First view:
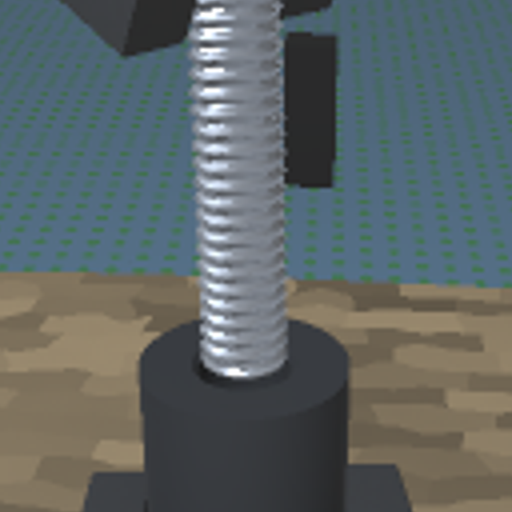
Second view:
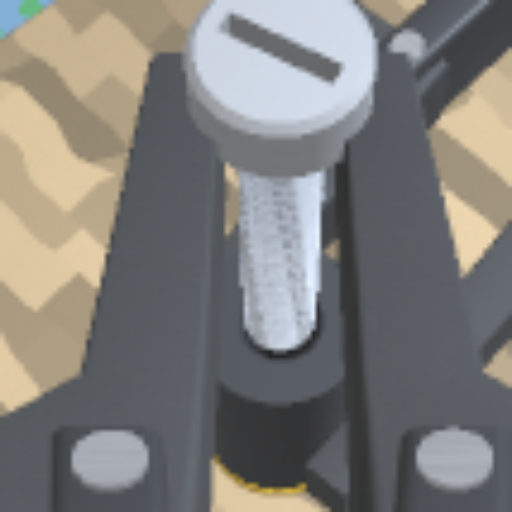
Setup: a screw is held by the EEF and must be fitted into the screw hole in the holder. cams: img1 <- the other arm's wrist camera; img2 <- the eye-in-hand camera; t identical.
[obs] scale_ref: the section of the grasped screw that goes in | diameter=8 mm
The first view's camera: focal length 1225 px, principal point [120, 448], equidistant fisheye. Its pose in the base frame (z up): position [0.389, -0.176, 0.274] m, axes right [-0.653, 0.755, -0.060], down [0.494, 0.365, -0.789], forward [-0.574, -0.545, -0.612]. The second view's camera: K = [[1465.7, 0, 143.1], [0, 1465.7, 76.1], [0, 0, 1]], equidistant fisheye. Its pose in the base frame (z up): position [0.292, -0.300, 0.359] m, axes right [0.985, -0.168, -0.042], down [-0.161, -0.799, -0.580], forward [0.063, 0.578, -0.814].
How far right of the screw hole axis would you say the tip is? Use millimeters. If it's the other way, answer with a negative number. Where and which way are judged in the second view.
0.0
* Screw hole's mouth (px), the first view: [244, 362]
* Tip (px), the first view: [244, 359]
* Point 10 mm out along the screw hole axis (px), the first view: [242, 264]
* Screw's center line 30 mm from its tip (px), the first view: [235, 39]
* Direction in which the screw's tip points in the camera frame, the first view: [0.07, 0.83, 0.55]
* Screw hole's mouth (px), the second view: [279, 321]
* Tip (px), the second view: [279, 320]
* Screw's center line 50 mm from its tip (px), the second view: [280, 85]
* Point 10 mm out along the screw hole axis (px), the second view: [280, 285]
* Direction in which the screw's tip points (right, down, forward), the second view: [0.08, 0.53, 0.85]
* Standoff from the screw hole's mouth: 0.4 mm
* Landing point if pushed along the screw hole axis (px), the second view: [279, 321]
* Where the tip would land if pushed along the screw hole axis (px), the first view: [244, 362]
